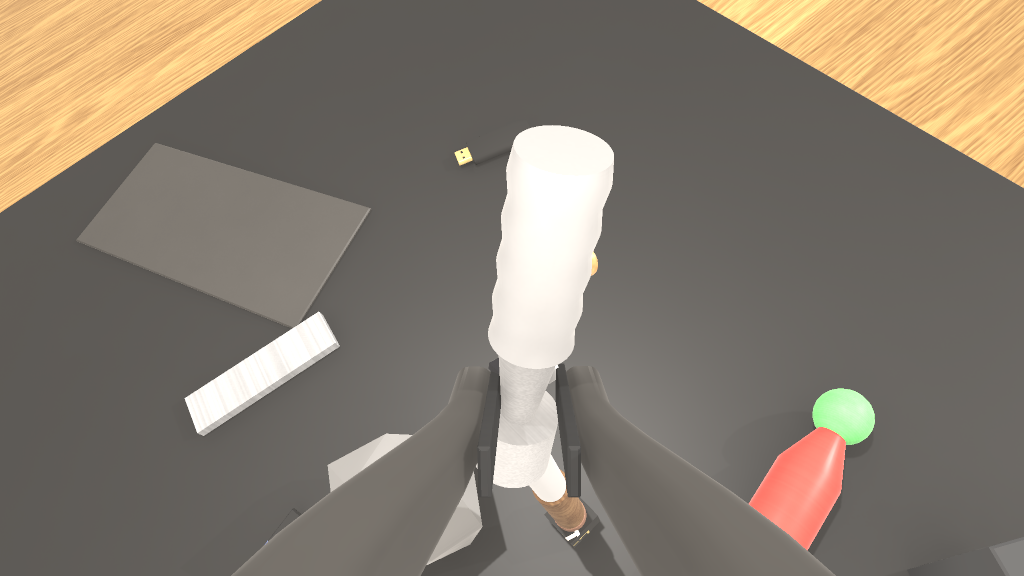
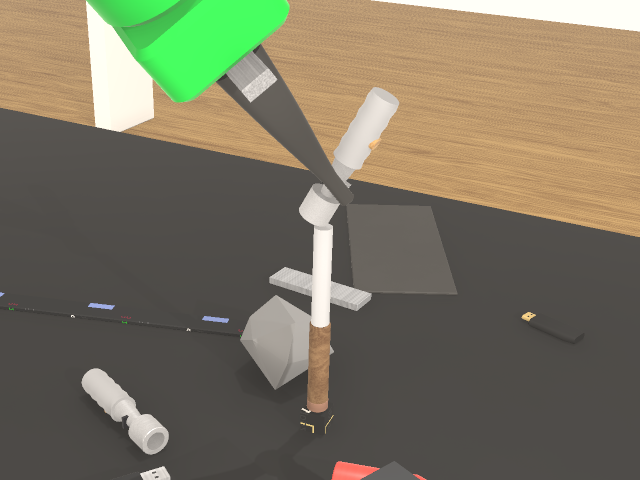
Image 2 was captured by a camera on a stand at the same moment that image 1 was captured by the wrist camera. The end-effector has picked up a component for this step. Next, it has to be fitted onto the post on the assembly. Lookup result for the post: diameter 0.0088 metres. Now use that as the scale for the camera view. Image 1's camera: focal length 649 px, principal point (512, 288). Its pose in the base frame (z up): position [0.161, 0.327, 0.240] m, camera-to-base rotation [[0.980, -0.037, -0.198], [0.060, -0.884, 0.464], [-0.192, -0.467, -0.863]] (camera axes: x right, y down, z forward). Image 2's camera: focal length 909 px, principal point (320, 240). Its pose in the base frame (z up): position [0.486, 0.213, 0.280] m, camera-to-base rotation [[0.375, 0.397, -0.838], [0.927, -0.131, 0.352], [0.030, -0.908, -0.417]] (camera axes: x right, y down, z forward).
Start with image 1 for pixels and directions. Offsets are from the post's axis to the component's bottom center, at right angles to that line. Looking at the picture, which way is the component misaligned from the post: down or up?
Down
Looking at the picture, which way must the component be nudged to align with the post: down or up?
Up
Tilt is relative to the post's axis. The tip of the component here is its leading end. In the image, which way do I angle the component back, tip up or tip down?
Tip up
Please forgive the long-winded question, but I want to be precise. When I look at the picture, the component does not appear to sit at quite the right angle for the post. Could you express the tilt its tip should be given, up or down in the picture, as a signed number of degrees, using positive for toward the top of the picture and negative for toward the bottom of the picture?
+21°
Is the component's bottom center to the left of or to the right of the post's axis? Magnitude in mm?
0 mm
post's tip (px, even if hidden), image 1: (515, 434)
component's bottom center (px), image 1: (510, 455)
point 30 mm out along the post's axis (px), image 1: (481, 385)
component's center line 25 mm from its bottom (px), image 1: (526, 367)
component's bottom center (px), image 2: (313, 216)
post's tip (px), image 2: (323, 226)
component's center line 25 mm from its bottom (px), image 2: (339, 173)
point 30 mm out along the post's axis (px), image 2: (325, 165)
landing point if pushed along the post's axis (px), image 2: (312, 228)
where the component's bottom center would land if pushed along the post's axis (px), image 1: (516, 462)
